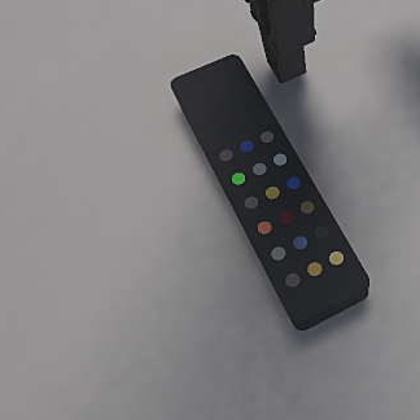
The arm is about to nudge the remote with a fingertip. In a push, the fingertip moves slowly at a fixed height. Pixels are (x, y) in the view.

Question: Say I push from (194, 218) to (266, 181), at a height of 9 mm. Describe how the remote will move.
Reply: It slides along with almost no turn.
